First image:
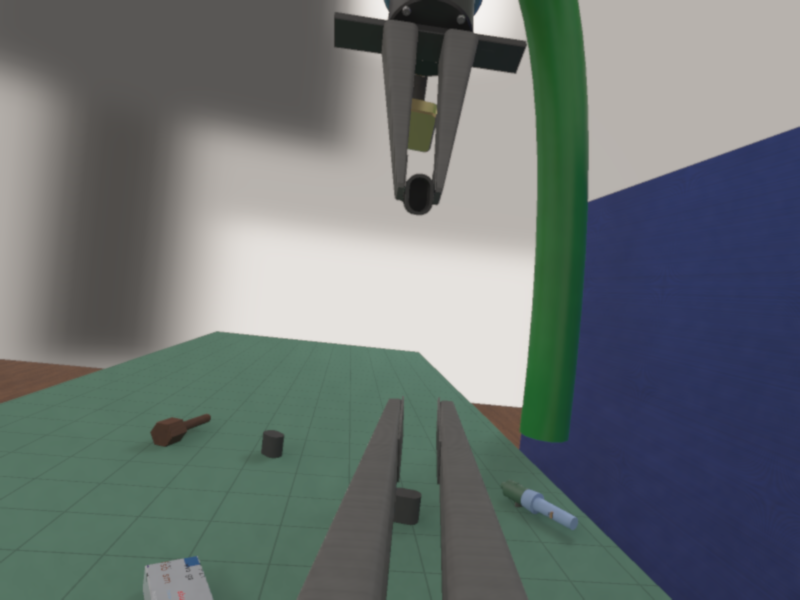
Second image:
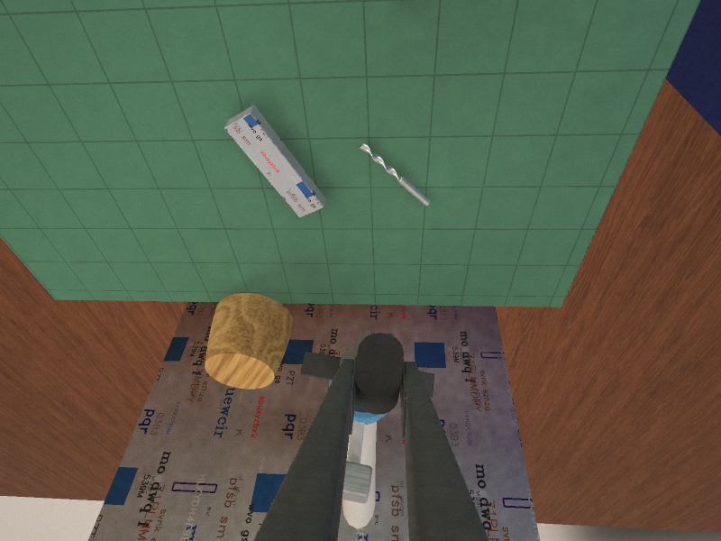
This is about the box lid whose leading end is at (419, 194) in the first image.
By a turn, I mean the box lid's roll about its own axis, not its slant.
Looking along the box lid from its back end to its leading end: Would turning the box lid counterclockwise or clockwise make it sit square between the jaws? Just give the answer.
Counterclockwise

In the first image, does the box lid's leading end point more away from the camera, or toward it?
Toward
